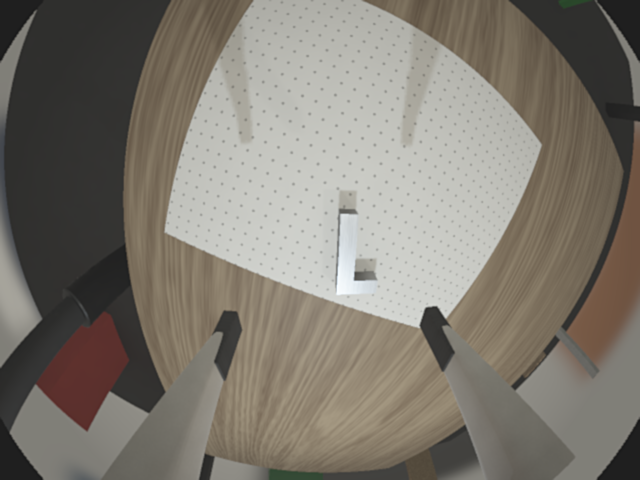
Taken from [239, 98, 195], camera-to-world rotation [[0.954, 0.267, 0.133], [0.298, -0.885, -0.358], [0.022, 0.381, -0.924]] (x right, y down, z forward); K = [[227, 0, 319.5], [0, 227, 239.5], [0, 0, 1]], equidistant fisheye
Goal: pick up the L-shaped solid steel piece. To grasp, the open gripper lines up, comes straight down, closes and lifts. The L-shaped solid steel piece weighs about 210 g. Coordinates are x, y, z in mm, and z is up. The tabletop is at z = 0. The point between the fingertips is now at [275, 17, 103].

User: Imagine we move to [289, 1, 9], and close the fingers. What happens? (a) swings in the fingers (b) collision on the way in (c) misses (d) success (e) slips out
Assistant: d

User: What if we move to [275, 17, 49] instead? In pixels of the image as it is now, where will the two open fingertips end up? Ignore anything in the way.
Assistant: [259, 273] and [395, 271]

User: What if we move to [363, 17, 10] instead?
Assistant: [358, 275] and [450, 270]
